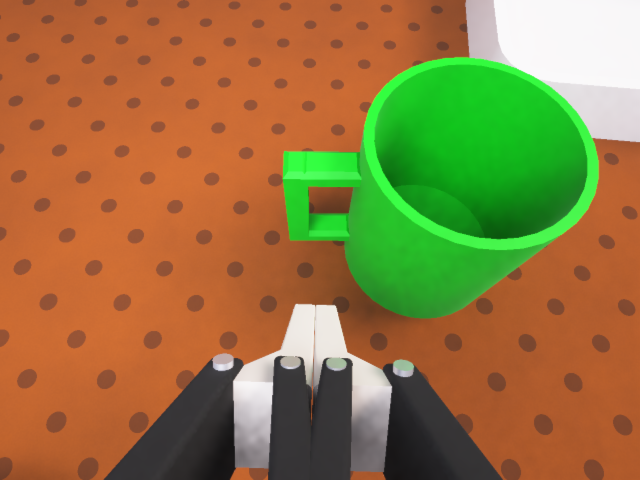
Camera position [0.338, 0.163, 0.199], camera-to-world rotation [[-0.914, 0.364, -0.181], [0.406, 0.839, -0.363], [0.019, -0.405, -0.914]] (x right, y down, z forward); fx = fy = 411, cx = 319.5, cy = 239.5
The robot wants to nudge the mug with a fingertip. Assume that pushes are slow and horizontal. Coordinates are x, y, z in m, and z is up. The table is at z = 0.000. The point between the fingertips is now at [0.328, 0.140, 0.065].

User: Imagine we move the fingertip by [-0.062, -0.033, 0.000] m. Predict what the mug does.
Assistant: It slides along with almost no turn.
